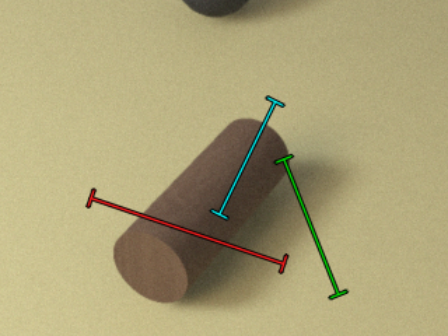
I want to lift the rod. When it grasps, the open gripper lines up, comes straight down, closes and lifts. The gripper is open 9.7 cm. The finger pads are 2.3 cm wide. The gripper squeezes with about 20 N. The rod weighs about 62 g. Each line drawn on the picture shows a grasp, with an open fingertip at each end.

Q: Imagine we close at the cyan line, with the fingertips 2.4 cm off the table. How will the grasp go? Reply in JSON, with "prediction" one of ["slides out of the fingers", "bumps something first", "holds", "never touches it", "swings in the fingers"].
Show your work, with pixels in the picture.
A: Open fingertips: (219, 214) and (275, 101)
Way in: a finger hits the rod at (195, 187).
Answer: {"prediction": "bumps something first"}
